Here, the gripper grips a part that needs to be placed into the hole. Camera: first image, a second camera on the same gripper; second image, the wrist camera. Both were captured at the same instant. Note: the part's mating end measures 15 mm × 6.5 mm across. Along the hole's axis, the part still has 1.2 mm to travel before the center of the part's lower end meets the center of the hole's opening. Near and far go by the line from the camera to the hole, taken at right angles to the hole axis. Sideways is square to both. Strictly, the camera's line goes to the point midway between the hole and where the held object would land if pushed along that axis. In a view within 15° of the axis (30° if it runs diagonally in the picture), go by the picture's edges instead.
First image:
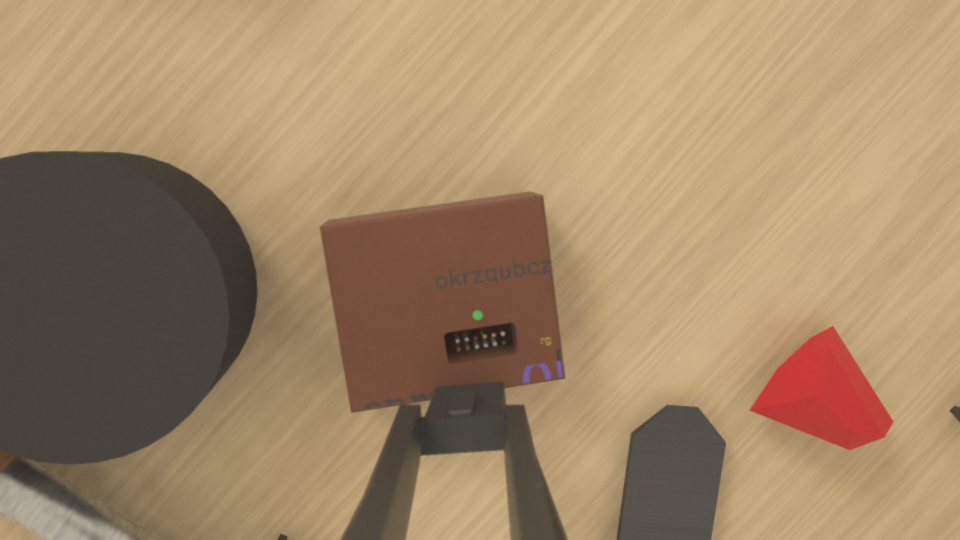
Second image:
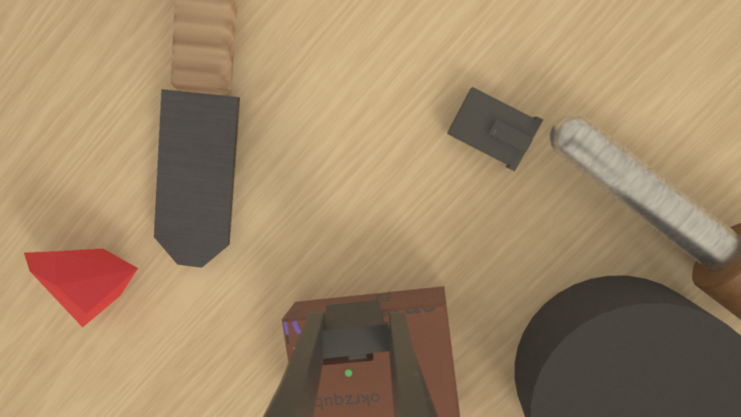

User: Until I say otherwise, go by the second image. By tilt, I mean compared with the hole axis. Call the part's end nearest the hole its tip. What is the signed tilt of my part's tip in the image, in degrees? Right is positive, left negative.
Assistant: -8°

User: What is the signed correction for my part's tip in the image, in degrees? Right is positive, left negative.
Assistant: 8°

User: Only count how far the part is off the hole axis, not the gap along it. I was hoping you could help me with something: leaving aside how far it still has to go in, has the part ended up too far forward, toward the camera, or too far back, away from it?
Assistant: forward

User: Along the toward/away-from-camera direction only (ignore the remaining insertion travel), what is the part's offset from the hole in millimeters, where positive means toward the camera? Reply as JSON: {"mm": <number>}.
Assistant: {"mm": 11.9}

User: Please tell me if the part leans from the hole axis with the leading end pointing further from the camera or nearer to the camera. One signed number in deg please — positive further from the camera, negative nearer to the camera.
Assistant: 3

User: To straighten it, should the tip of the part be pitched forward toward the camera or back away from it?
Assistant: The tip should be pitched forward toward the camera.

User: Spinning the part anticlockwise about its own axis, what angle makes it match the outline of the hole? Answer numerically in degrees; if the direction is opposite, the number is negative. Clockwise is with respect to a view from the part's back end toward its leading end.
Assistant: 2

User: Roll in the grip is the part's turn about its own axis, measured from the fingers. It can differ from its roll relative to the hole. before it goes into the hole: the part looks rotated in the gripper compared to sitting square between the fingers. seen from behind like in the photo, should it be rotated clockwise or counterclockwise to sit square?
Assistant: clockwise

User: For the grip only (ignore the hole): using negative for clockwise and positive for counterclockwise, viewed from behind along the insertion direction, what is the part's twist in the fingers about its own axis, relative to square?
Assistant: 5°
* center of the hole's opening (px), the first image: (481, 343)
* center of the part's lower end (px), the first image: (470, 397)
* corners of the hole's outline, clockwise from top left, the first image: (443, 333), (514, 322), (519, 353), (448, 364)
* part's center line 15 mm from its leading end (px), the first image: (465, 421)
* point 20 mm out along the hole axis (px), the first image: (491, 368)
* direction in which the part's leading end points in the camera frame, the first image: [0.06, -0.15, 0.99]
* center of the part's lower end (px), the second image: (353, 313)
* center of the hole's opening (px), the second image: (345, 351)
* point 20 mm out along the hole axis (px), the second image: (334, 380)
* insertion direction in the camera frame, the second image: [0.10, -0.13, 0.99]
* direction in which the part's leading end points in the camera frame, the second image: [-0.06, -0.13, 0.99]
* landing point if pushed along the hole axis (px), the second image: (353, 311)
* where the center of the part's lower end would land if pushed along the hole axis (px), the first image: (470, 396)
